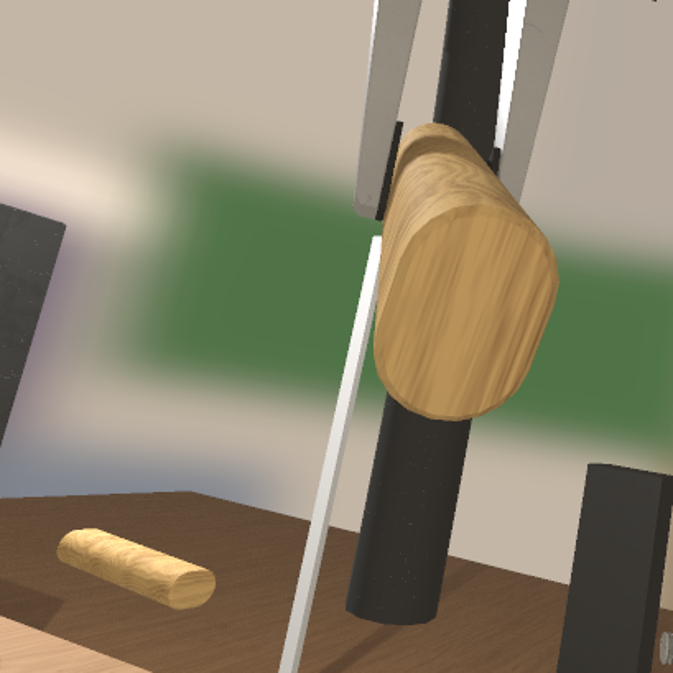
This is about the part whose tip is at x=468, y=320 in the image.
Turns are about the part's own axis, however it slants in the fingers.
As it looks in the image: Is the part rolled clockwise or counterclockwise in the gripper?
clockwise
